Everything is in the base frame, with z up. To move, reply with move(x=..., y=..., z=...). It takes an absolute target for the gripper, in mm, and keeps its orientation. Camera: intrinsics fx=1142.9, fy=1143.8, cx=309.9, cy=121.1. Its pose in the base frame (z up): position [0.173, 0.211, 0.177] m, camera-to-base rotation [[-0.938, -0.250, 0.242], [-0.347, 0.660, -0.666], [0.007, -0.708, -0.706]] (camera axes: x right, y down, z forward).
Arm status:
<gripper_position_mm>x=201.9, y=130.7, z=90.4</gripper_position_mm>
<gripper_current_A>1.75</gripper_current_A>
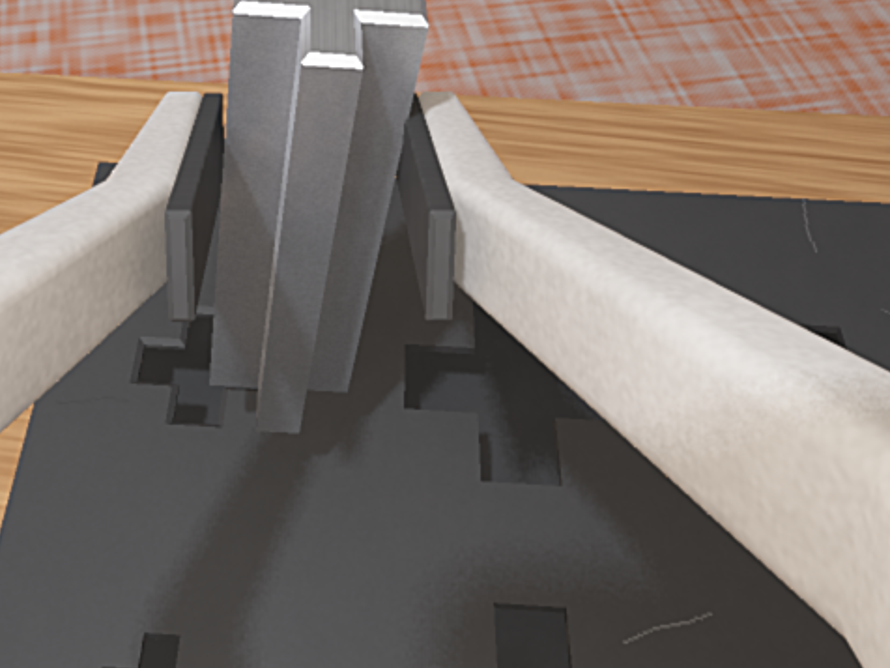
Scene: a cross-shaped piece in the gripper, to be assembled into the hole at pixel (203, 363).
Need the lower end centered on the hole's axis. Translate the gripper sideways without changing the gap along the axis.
move(x=216.8, y=123.5, z=90.4)

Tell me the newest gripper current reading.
1.75 A

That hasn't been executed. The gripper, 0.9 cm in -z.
move(x=201.9, y=130.7, z=81.4)
